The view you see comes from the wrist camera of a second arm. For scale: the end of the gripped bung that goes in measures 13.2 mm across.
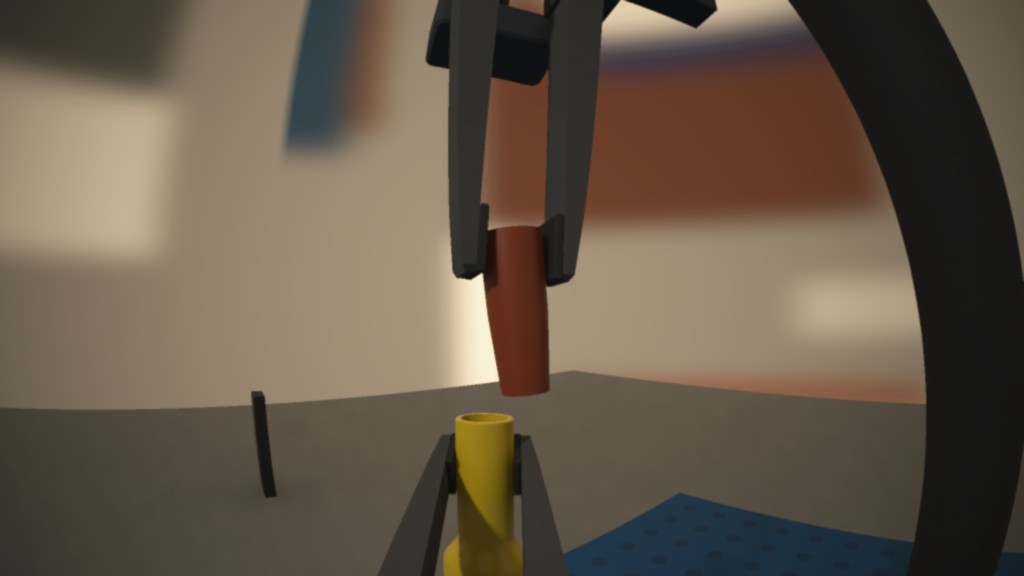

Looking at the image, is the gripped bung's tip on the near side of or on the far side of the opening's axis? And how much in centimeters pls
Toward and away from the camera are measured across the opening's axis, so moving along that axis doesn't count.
near side, 2.86 cm
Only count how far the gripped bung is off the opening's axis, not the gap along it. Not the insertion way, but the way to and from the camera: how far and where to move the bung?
28.6 mm farther from the camera
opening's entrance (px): (484, 417)
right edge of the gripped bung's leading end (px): (549, 389)
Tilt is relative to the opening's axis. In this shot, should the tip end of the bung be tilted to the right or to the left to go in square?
It should be tilted to the left.
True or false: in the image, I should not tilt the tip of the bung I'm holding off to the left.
False
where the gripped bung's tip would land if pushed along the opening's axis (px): (525, 440)
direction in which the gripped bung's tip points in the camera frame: [0.10, 0.99, -0.08]
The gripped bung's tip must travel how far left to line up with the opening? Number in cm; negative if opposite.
+1.00
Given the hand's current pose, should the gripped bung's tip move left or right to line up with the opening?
left
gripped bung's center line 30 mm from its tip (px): (511, 254)
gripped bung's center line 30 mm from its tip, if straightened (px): (525, 254)
